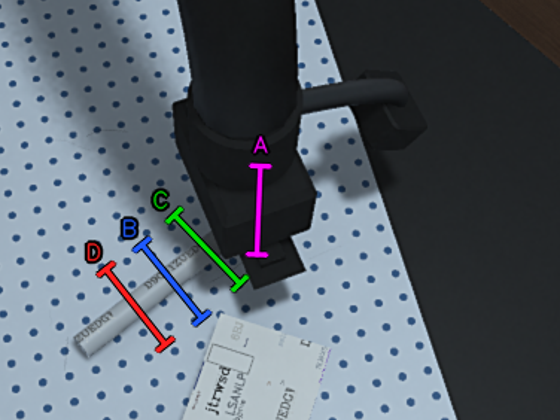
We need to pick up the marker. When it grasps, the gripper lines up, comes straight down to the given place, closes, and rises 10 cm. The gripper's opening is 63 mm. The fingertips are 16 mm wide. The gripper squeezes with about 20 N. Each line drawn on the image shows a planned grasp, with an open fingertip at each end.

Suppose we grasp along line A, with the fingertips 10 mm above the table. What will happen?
It slips out as the fingers close.
